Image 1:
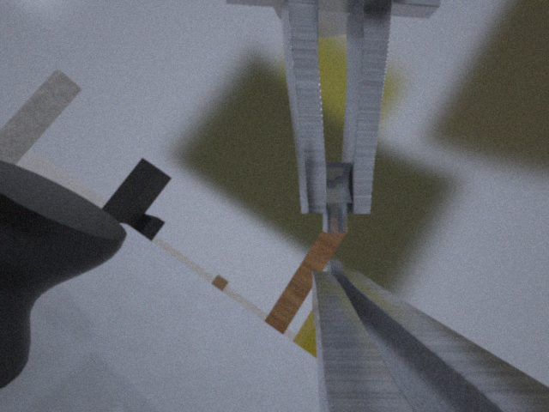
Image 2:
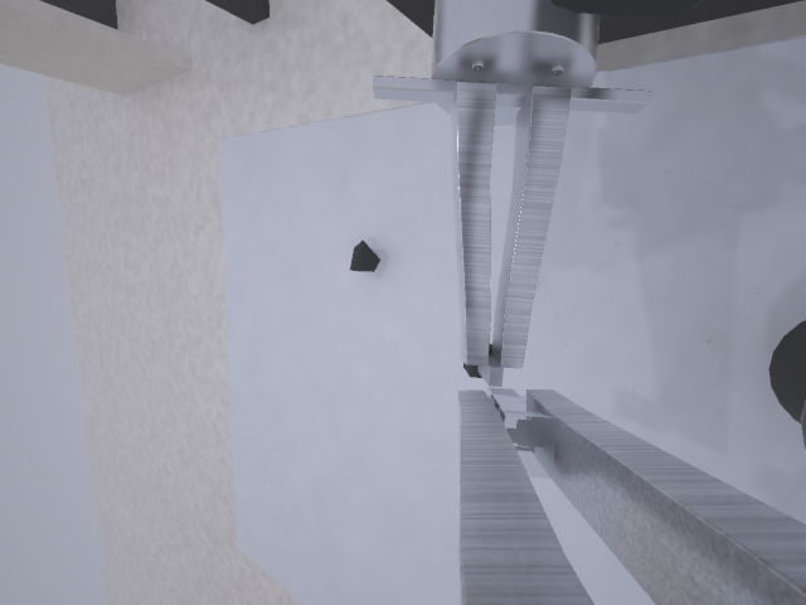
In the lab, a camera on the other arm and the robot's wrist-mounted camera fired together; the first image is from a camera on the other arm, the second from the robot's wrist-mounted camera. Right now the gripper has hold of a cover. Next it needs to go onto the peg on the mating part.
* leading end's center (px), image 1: (334, 232)
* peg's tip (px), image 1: (334, 261)
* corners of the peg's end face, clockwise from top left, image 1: (327, 259), (337, 259), (341, 262), (331, 262)
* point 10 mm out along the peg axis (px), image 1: (334, 242)
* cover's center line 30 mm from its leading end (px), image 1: (334, 180)
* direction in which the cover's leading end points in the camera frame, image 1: [0.00, 1.00, -0.02]
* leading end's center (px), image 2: (498, 405)
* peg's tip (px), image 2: (496, 377)
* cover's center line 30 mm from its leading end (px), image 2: (520, 435)
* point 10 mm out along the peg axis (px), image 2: (501, 383)
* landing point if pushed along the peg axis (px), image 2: (490, 394)
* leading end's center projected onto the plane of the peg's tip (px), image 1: (334, 258)
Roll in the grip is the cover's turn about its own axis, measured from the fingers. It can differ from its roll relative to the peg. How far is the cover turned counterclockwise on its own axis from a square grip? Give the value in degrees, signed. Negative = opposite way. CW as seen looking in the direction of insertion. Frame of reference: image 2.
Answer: -5
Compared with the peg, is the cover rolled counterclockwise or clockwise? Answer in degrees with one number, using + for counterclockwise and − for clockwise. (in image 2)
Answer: 0
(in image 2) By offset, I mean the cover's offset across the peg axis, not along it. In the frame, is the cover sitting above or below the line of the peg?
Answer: Below
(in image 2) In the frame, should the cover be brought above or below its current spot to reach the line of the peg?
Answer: Above
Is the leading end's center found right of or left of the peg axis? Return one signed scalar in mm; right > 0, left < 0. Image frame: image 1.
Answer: 0.0
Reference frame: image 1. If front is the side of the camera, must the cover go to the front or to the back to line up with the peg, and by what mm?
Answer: To the front, 7.8 mm.
